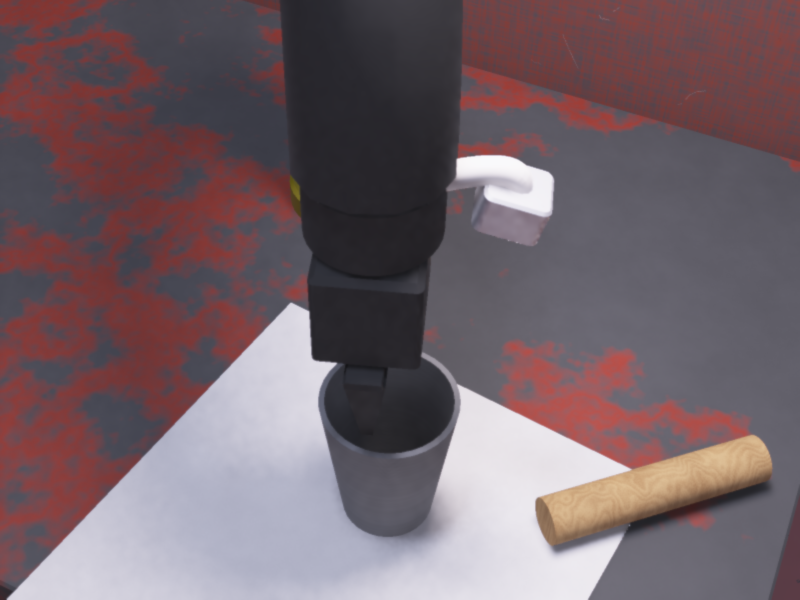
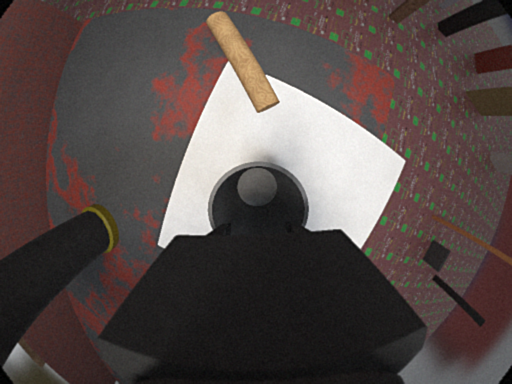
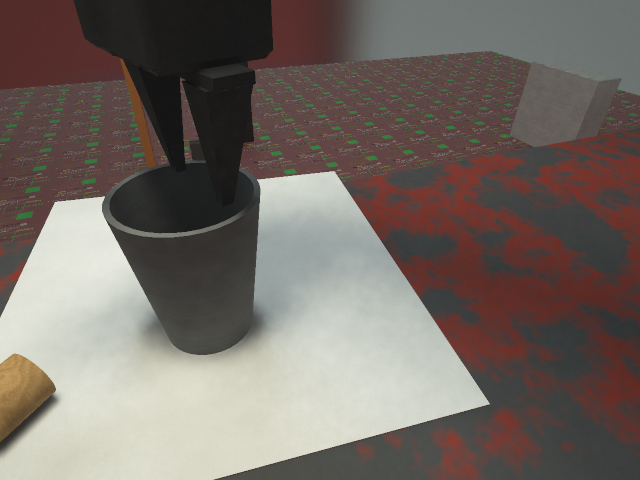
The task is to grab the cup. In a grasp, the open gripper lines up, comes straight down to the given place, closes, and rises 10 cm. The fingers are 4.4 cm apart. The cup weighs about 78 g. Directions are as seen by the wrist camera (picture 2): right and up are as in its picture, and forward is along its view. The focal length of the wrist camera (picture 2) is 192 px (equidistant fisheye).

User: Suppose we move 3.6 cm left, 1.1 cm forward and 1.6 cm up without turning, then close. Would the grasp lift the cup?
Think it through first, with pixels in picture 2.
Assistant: Open fingertips: [192, 205] and [241, 204]
Their height above the table: 8.9 cm
Way in: clear.
The fingers overlap it by 1.3 cm from their tips.
Width at the pads: 0.4 cm
Once gripped, the pads press on it about 5° from head-on.
Weight: about 78 g
Center of mass: [257, 196], 3.9 cm horizontally from the middle of where it's gripped
The pads can hold that.
Answer: Yes.

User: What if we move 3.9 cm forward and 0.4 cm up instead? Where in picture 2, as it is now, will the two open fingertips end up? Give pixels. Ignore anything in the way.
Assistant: [236, 215] and [279, 214]

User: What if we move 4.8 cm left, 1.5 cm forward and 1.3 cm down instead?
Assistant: [183, 235] and [228, 235]

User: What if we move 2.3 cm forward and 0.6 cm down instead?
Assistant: [234, 228] and [281, 227]

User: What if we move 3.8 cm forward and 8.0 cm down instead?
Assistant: [237, 289] and [277, 288]
